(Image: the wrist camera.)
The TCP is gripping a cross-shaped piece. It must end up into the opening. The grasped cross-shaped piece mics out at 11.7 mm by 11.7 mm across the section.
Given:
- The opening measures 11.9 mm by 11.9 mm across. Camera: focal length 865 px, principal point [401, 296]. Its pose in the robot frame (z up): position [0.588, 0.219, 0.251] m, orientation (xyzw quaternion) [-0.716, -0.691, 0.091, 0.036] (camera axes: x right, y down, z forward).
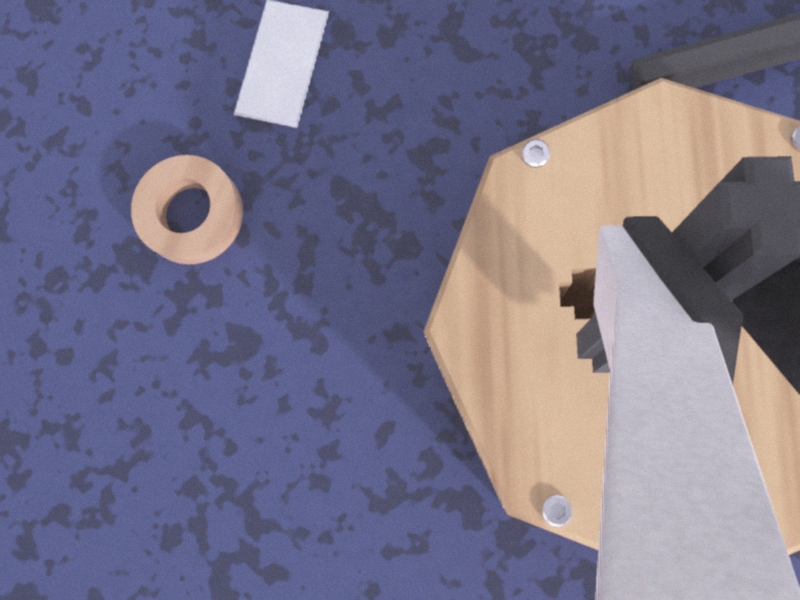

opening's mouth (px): [585, 293]
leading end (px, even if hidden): [603, 346]
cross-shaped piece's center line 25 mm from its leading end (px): [630, 323]
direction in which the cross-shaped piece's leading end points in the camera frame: [0.02, 0.23, 0.97]
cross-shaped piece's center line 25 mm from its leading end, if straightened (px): [622, 330]
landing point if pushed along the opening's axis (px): [596, 351]
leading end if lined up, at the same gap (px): [591, 285]

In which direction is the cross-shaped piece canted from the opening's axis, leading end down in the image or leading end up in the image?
down

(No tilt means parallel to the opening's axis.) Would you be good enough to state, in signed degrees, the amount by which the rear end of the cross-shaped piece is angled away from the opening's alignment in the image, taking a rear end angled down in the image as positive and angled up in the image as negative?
-3°

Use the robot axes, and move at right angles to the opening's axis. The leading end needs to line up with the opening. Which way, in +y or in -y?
-y

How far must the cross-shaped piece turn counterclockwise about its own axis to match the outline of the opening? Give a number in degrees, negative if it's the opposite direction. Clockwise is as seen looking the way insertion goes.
1

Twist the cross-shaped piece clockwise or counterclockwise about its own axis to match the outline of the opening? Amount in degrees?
1° counterclockwise

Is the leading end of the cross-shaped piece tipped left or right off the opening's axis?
left

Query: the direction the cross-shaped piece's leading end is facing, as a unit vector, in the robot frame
[0.05, -0.06, -1.00]

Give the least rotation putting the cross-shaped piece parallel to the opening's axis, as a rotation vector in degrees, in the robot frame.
[4, 3, 0]

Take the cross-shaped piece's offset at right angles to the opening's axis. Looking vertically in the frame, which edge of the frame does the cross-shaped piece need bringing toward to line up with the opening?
The top edge

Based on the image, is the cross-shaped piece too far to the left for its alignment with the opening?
No
